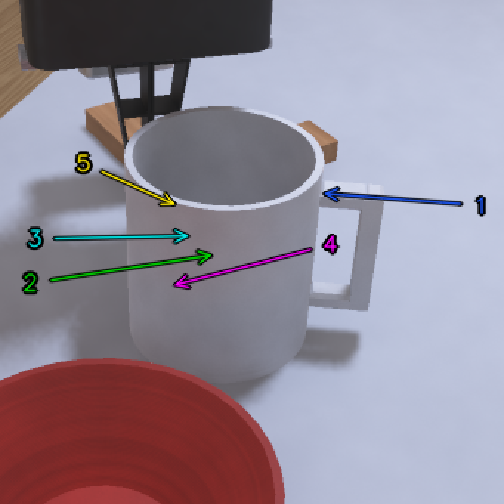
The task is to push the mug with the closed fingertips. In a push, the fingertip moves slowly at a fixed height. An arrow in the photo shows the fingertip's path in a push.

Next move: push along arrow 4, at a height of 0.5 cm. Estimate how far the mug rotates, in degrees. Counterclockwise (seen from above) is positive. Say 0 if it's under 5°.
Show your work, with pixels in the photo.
The push goes from (310, 249) to (176, 284).
In the photo, it goes mostly left.
The center of mass is at (232, 257). Projected to the push's height, it's at (230, 315).
The push's line passes above the center of mass.
Pushing left, above the center of mass, turns it counterclockwise.
Answer: 42
